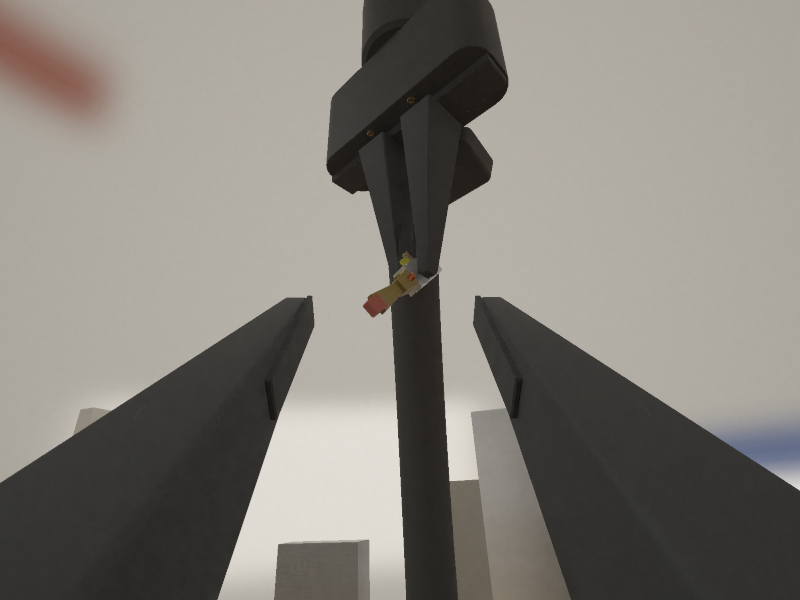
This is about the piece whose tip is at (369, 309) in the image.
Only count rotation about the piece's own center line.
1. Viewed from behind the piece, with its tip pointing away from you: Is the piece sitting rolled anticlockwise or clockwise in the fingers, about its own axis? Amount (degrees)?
15.4 degrees clockwise
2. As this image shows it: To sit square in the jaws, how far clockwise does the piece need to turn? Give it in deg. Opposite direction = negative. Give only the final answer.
15.4
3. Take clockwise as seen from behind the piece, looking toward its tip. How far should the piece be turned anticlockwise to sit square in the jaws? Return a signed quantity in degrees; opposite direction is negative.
15.4
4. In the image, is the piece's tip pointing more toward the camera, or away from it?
toward
